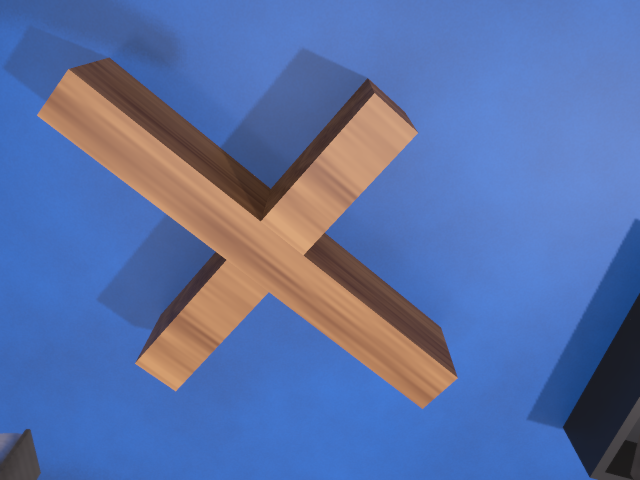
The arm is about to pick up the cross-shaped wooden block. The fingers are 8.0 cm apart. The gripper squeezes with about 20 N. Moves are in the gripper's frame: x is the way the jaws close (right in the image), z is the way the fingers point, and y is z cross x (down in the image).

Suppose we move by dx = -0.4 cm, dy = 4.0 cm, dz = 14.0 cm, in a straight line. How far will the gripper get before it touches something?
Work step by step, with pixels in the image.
Path of the gripper's tip: [332, 451] to [320, 273]
Height above the table: 13.7 cm to -0.3 cm
After 10.8 cm, a finger hits the cross-shaped wooden block at [193, 297].
Answer: About 10.8 cm

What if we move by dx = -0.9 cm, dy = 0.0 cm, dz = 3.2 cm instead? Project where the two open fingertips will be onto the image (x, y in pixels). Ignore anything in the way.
[68, 329] and [504, 328]

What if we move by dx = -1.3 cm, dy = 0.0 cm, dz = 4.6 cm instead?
[72, 294] and [462, 293]
